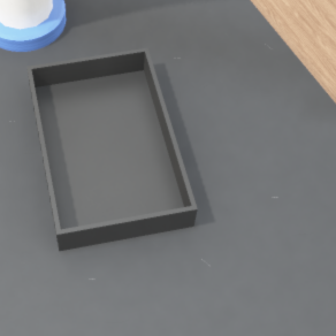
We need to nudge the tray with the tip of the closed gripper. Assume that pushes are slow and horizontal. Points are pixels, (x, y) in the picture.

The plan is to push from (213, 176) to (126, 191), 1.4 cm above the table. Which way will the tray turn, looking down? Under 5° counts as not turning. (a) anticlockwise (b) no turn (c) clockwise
c
